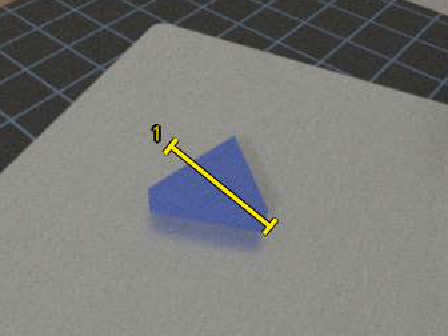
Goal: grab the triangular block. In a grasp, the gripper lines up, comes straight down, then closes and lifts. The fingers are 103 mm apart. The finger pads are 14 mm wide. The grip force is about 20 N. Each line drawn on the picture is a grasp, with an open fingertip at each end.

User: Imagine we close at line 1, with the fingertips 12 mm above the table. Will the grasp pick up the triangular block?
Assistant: Yes
